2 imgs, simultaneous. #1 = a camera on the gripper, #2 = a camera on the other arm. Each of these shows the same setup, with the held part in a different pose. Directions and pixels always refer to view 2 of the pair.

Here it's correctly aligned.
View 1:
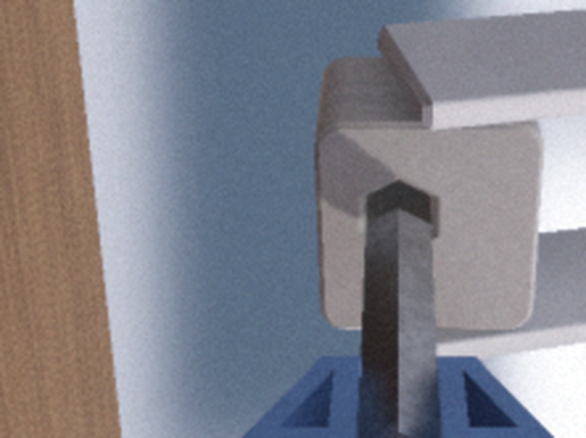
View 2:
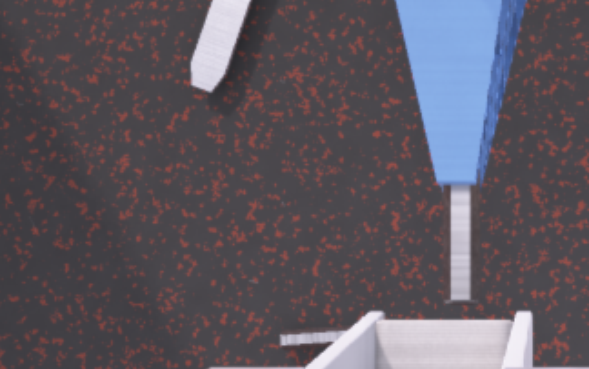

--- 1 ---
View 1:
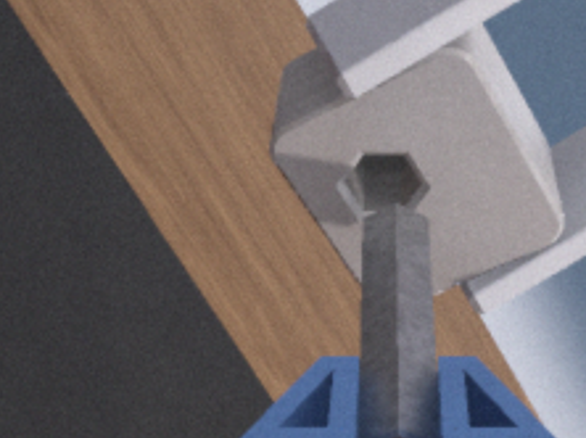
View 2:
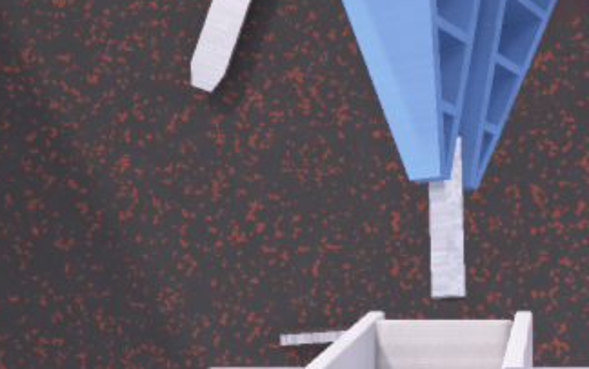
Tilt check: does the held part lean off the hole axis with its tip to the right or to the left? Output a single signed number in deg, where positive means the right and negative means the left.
1
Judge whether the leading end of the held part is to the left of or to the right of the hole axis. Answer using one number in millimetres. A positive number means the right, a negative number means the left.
-2.6
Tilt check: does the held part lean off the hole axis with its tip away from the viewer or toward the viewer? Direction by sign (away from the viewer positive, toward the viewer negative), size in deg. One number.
0
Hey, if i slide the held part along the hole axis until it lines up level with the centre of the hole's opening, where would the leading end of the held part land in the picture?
(449, 324)

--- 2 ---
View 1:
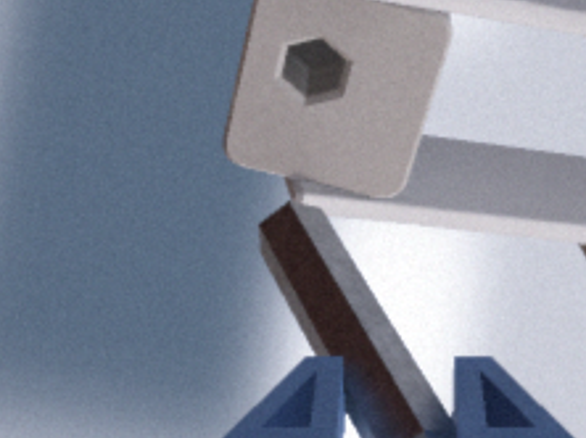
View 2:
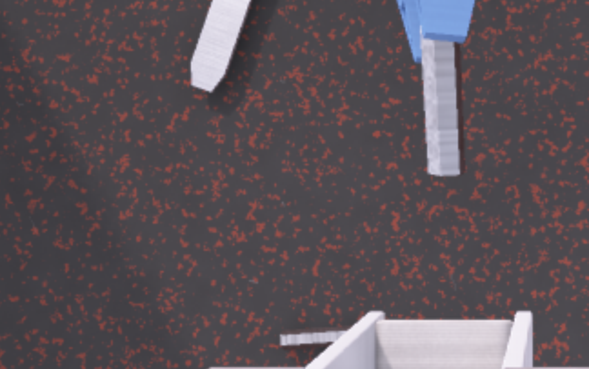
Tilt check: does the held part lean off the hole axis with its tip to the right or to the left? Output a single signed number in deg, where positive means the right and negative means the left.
2
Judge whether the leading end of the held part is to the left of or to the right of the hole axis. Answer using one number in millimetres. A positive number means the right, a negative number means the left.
-2.9
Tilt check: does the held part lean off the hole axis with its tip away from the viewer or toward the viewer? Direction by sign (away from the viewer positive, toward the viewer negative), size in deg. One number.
24
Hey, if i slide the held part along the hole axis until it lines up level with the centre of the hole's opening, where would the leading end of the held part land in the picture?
(447, 324)
